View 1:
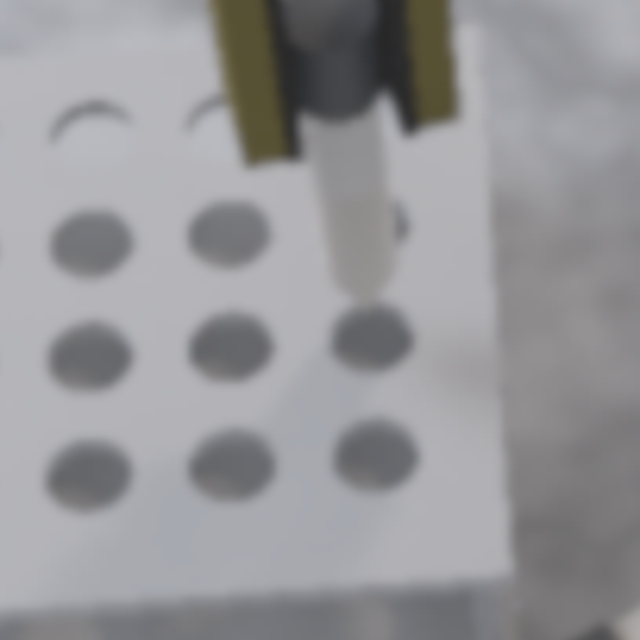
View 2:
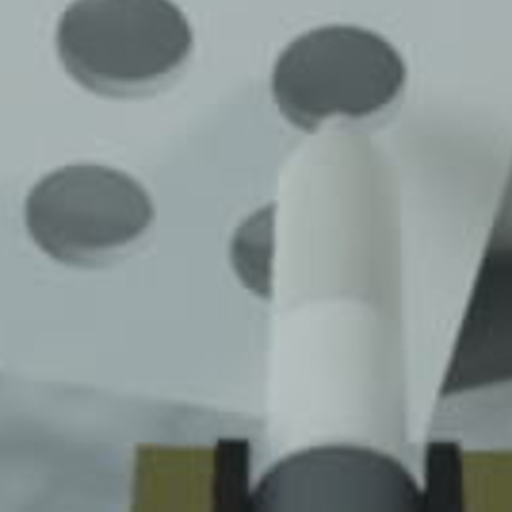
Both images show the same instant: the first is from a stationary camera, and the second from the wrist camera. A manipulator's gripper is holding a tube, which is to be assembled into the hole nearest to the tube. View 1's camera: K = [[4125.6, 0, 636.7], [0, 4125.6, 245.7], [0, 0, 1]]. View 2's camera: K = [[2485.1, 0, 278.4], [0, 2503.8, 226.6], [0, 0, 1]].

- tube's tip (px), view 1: (366, 301)
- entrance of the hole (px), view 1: (371, 337)
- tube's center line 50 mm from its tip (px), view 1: (331, 50)
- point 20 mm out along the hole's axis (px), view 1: (359, 244)
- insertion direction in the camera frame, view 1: [0.02, 0.59, 0.81]
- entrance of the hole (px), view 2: (339, 83)
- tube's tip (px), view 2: (339, 125)
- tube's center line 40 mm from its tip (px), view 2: (337, 472)
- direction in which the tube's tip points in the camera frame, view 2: [0.02, -0.60, 0.80]
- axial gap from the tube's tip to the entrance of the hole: 6.9 mm
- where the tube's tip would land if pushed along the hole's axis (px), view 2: (339, 76)
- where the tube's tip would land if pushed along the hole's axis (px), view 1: (370, 333)
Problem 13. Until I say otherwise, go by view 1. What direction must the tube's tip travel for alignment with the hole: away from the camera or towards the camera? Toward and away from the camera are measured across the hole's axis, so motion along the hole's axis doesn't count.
towards
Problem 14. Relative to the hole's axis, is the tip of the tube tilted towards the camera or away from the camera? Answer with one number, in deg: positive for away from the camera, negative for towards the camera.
0
